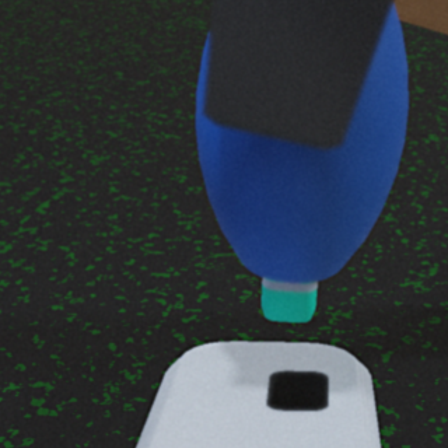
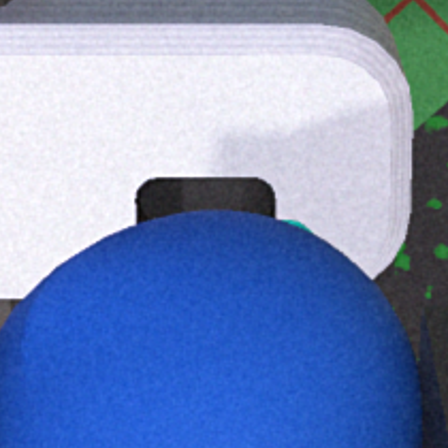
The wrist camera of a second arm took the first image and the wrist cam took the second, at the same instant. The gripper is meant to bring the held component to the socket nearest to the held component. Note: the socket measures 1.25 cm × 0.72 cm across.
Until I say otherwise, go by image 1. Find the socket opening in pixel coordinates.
[298, 390]

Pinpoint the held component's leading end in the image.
[288, 302]

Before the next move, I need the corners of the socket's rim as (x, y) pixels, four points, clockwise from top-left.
[269, 370], [328, 371], [329, 412], [264, 410]

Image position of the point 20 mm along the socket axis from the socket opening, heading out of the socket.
[300, 223]

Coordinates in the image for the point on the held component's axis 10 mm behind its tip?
[294, 224]

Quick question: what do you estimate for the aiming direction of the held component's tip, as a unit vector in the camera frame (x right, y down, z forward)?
[-0.07, 0.92, 0.39]

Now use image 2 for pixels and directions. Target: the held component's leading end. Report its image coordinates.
[250, 246]

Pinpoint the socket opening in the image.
[205, 214]

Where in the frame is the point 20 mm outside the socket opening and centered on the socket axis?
[199, 322]

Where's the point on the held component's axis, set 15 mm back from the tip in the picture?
[219, 343]

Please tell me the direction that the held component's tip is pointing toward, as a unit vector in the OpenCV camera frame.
[0.14, -0.28, 0.95]

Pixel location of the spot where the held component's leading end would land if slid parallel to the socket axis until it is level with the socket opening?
[249, 200]

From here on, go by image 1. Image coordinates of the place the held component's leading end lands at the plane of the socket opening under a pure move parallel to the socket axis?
[287, 377]

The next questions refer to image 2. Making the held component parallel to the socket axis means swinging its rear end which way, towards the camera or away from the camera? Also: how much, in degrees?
3° towards

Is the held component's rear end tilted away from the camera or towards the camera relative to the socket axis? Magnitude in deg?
3° away

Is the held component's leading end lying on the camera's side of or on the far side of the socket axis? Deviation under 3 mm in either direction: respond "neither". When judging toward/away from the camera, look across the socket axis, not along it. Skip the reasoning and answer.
neither

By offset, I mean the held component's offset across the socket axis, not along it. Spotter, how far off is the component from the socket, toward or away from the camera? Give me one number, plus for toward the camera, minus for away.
+1.4 mm

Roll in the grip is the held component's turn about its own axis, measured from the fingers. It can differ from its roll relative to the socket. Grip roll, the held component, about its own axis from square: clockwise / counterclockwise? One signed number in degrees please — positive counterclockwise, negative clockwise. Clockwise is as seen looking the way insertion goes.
0

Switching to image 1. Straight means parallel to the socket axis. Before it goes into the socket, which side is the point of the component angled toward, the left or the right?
It's angled toward the left.

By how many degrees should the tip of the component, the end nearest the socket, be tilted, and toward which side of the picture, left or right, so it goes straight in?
3° to the right
